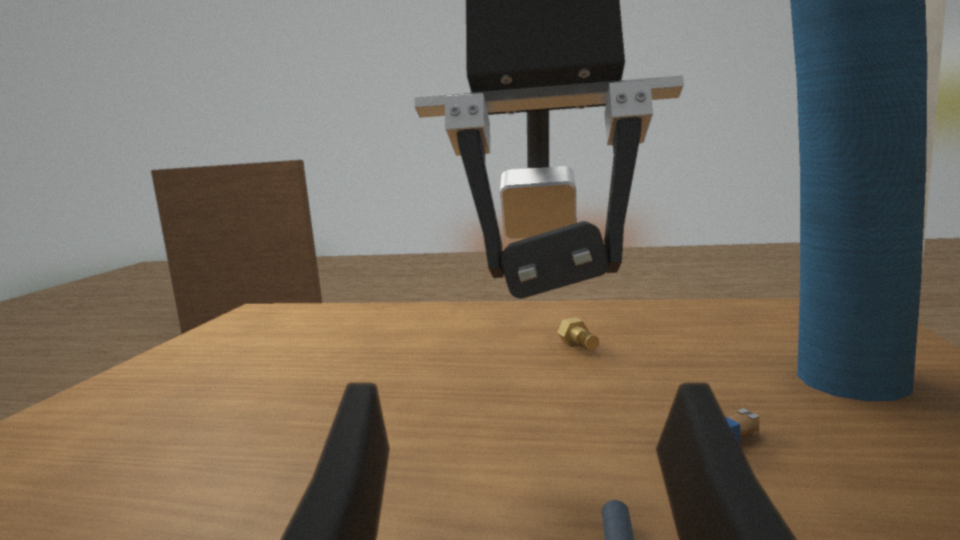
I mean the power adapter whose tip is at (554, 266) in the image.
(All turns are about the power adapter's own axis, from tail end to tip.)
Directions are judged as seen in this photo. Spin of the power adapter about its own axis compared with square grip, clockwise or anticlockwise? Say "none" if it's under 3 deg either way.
anticlockwise
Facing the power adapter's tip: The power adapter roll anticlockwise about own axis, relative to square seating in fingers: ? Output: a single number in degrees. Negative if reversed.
14
